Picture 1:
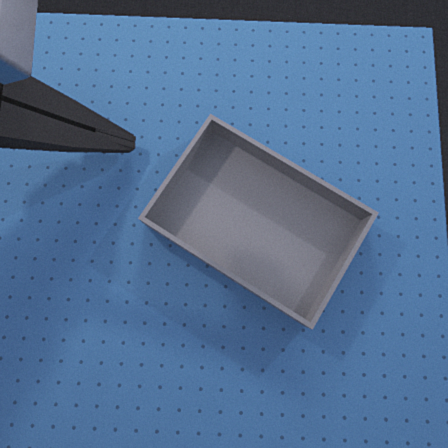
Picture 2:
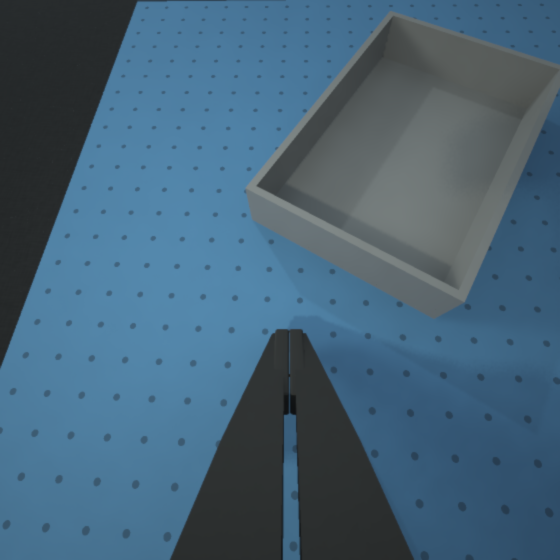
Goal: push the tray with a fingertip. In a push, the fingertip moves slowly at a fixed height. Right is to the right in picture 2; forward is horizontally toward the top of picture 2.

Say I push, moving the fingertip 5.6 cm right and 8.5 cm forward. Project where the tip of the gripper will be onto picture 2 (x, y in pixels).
[384, 189]

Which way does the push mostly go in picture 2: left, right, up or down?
up

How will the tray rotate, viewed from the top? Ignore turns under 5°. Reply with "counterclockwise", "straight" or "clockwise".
straight
